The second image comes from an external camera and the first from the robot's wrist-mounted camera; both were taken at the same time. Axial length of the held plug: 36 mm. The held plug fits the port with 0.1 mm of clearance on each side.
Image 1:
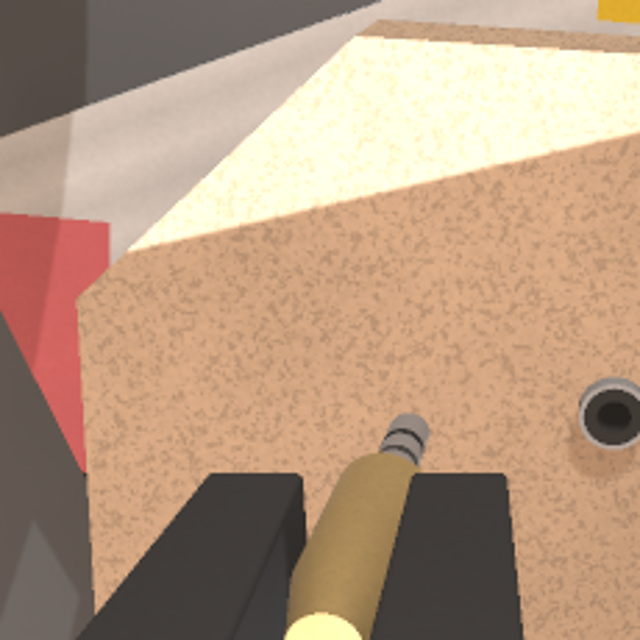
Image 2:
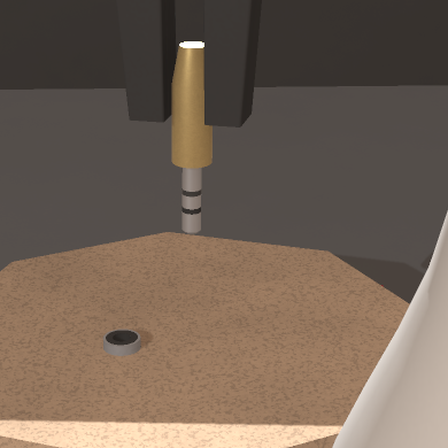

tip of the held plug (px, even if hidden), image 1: (410, 429)
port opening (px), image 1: (614, 417)
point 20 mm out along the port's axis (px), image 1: (621, 497)
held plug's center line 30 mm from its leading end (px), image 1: (342, 601)
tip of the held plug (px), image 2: (191, 231)
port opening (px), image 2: (121, 337)
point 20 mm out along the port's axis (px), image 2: (118, 248)
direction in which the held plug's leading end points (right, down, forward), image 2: [0.01, 0.93, 0.36]
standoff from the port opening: 30 mm
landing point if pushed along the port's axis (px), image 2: (193, 374)
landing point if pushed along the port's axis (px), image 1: (441, 320)
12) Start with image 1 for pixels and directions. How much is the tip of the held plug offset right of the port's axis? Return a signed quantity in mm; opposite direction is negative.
-19
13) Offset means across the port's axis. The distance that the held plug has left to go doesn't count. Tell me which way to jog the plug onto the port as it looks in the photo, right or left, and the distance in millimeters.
Right, 19 millimeters
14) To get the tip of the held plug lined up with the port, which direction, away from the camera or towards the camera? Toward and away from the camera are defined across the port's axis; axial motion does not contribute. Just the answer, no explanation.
away
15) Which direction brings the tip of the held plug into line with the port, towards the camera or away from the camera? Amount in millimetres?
away, 10 mm
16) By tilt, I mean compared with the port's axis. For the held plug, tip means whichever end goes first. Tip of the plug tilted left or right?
Right
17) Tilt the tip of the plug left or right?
Left
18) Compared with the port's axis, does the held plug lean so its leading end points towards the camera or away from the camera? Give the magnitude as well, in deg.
away, 1 degree
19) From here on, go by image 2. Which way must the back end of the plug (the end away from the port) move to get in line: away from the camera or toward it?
Away from the camera
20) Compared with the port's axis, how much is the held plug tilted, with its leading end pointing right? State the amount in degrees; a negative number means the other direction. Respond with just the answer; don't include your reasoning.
-1
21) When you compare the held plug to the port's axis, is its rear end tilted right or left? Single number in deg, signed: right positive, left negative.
1
